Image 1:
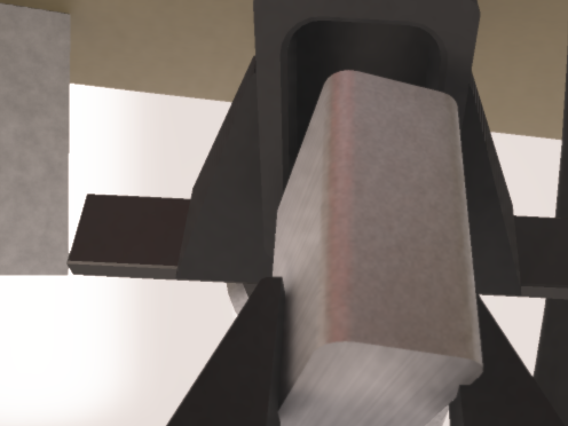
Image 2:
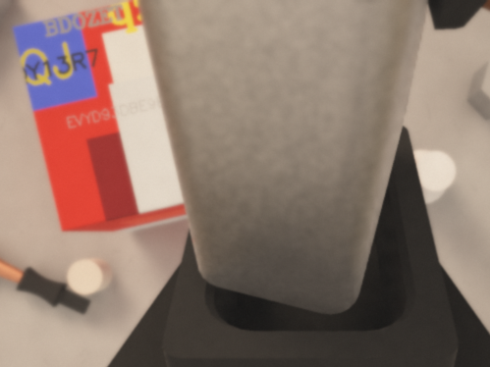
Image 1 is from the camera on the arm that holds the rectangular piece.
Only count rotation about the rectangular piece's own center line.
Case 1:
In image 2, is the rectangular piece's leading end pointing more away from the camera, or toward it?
away

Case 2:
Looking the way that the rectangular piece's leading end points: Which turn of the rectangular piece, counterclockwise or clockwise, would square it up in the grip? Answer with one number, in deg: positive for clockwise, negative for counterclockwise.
-18.2
